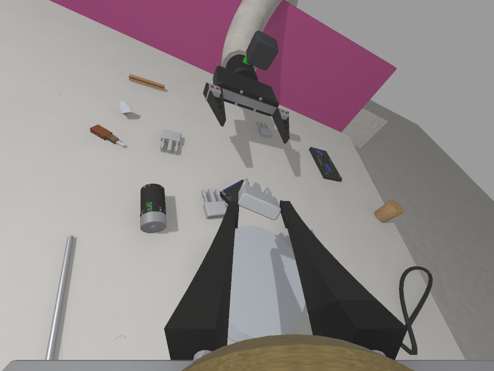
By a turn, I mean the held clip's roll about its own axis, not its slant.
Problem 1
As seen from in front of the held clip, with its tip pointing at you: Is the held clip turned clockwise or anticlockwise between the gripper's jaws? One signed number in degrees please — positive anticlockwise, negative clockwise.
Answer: +25

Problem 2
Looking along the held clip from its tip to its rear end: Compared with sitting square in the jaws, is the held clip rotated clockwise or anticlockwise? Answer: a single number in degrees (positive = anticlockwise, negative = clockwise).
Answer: +25
